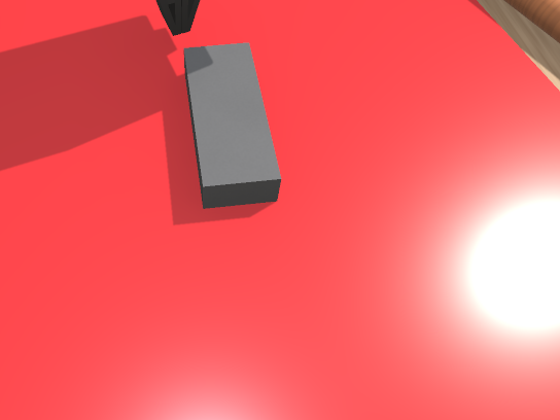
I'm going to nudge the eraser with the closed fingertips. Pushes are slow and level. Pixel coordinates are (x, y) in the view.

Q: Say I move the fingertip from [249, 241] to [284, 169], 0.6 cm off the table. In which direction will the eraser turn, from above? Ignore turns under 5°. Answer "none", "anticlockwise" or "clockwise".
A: anticlockwise
